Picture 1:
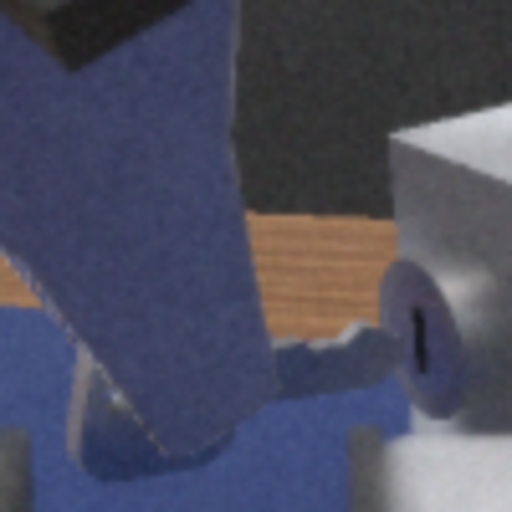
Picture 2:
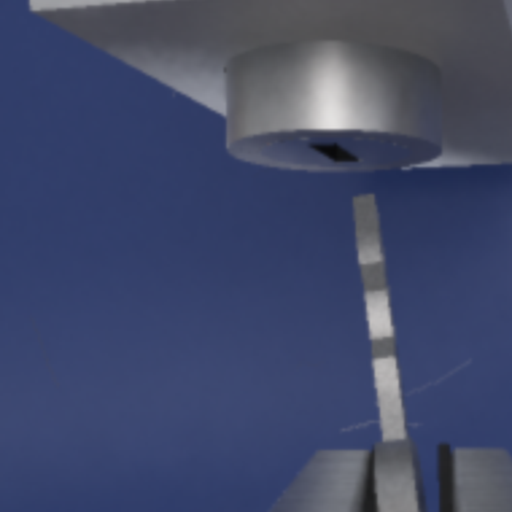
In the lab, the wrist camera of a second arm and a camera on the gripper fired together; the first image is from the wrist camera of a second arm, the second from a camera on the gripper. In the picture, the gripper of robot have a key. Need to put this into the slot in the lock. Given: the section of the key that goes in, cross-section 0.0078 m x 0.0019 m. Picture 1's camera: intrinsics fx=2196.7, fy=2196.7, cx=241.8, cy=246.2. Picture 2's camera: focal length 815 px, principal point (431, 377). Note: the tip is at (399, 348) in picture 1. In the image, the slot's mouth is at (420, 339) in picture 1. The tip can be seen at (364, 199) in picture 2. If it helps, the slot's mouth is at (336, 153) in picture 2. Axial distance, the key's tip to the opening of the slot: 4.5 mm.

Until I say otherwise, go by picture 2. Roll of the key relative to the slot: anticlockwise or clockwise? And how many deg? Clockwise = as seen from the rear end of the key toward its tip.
clockwise, 10.4°
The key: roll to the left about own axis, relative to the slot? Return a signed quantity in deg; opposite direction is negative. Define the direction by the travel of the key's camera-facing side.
-10.4
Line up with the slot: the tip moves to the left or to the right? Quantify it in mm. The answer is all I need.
left, 2.5 mm
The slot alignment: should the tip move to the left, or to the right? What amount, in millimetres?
left, 2.5 mm
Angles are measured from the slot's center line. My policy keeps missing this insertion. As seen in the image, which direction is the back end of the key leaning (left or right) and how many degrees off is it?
Right, 6.2 degrees
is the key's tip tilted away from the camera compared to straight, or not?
yes
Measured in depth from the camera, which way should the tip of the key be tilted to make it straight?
Toward the camera
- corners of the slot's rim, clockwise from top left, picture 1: (411, 302), (423, 308), (429, 377), (417, 370)
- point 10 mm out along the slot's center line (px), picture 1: (345, 361)
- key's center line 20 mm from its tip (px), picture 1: (259, 369)
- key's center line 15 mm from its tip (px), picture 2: (386, 361)
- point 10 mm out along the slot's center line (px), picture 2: (338, 262)
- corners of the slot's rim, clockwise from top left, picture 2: (306, 144), (336, 142), (362, 160), (336, 162)
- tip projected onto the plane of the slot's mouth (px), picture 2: (363, 149)
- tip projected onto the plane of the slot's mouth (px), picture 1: (432, 339)
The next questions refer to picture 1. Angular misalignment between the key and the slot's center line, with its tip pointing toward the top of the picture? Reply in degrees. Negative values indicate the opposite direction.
-6.0
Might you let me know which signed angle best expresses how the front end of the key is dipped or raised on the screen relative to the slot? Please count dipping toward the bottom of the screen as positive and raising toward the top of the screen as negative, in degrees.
+6.0°
